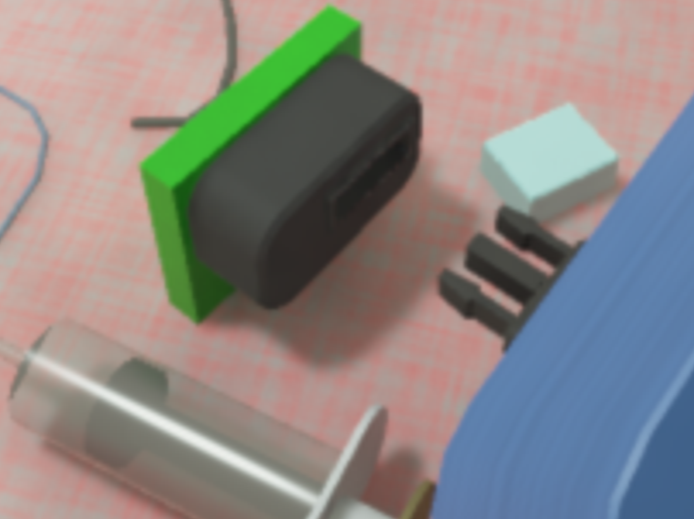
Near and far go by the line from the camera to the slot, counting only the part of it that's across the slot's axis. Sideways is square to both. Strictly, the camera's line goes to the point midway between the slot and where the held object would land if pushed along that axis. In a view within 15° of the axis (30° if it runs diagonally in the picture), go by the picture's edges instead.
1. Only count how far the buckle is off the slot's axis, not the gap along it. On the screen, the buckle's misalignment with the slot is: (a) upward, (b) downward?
(b) downward

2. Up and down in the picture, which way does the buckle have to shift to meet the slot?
Up

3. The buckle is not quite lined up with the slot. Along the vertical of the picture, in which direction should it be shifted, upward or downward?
Upward
